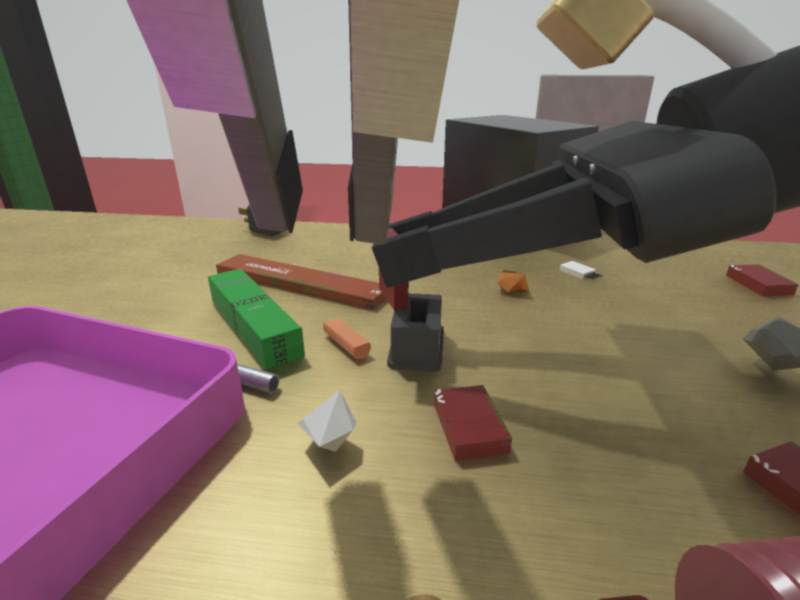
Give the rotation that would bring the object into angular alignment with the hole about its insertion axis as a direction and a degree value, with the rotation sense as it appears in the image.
clockwise 28 deg
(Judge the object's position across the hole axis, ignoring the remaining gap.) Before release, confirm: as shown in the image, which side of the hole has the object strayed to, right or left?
Left
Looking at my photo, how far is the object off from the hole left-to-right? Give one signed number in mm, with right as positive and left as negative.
-14.1 mm
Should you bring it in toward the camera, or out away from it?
In toward the camera
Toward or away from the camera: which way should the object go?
Toward the camera
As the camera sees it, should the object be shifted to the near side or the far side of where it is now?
the near side
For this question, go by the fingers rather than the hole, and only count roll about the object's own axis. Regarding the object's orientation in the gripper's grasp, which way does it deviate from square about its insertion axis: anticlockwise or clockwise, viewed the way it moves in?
Anticlockwise
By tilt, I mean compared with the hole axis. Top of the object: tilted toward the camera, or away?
Toward
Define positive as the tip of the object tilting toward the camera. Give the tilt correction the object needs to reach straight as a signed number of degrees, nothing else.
7
